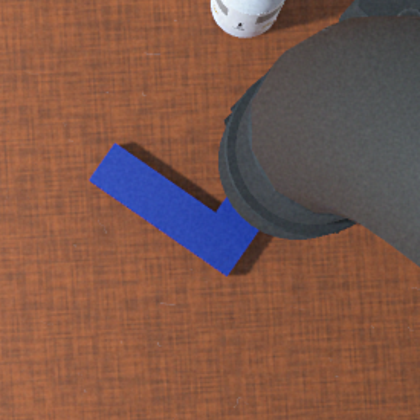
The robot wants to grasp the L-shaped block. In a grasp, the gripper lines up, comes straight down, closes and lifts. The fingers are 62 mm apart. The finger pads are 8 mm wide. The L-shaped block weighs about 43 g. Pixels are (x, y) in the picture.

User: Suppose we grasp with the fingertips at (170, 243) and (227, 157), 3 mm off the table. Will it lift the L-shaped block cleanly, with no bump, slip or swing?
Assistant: Yes.
